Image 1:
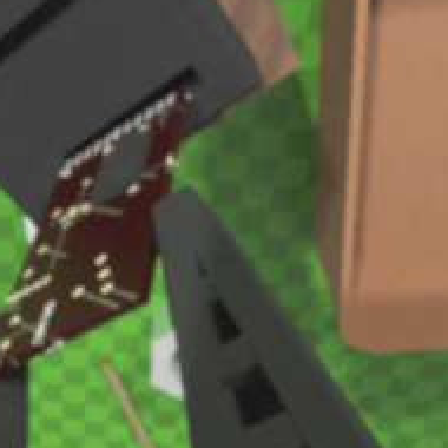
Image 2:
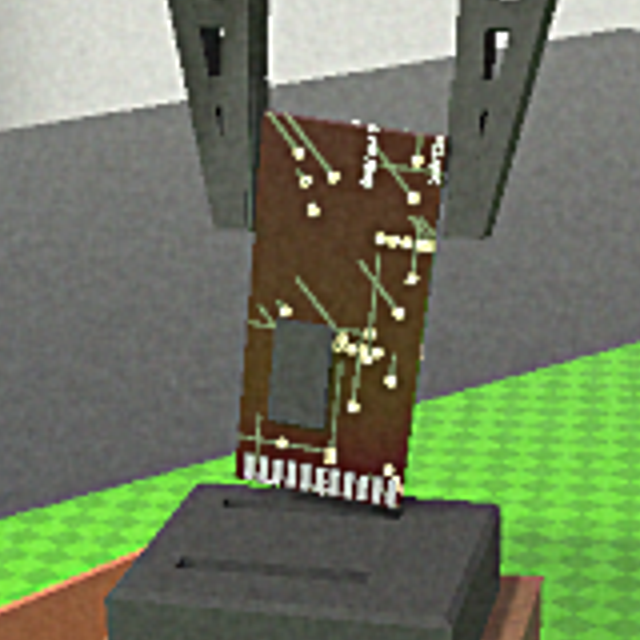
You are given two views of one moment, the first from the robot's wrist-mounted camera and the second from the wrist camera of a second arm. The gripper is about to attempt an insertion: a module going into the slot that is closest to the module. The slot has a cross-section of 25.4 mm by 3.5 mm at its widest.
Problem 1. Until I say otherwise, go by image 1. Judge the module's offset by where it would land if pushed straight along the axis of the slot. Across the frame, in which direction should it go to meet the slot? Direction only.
right
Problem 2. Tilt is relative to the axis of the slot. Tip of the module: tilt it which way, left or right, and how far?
5.2° to the left
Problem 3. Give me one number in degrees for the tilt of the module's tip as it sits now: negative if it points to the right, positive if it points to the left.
-5.2°
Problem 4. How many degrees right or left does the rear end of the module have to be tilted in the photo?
5.2° right.
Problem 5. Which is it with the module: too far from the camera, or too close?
Too far from the camera, 0.6 mm.
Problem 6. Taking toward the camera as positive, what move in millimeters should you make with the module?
0.6 mm
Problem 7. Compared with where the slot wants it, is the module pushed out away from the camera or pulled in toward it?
Pushed out
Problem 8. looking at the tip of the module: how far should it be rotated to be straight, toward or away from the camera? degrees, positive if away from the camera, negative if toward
+4.4°
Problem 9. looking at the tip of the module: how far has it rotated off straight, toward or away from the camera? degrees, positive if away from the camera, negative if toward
-4.4°
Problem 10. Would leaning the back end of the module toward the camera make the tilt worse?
No
